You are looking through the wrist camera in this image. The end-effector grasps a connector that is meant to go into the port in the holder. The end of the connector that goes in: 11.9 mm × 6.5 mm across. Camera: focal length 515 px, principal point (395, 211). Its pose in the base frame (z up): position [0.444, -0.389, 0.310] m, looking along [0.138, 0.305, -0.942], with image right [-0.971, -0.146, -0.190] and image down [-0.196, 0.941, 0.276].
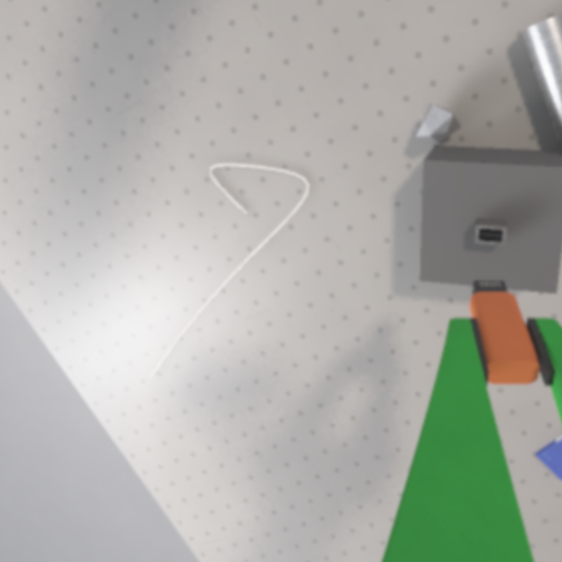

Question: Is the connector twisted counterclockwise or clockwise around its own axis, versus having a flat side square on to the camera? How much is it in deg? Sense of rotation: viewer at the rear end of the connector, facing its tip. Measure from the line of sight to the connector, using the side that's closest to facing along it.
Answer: 18° clockwise

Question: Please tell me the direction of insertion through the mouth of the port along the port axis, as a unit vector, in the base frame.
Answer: [0.00, 0.00, -1.00]

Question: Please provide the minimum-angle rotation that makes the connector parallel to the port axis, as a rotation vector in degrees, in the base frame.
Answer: [8, 12, 0]

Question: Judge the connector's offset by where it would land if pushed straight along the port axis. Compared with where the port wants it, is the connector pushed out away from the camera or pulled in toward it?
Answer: Pulled in

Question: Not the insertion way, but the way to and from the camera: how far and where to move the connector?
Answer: 1.4 mm farther from the camera

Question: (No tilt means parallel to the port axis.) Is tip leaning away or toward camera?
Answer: toward

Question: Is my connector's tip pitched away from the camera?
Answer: No.

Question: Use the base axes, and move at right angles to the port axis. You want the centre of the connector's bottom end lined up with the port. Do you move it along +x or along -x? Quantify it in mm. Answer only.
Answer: 0.2 mm -x

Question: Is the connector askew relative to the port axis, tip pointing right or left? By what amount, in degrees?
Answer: 11° left

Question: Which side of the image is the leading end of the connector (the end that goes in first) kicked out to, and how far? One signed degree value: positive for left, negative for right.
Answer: 11°

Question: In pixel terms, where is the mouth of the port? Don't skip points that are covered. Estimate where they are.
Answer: (490, 235)

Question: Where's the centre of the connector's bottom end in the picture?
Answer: (488, 287)

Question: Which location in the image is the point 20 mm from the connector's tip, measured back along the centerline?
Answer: (497, 320)

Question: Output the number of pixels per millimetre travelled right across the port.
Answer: 2.0

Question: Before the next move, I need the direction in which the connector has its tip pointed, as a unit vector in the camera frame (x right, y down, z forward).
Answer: [0.00, -0.44, 0.90]

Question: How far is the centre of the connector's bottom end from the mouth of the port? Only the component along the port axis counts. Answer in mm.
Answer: Can't tell exactly at this size: roughly 59 to 87 mm. A closer look would help.

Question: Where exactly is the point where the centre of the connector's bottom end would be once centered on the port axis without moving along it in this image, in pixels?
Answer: (487, 290)

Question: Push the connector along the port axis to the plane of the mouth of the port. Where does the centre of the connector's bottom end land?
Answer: (490, 232)

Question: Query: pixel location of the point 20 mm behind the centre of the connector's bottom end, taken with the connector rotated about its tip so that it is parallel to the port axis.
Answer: (487, 311)
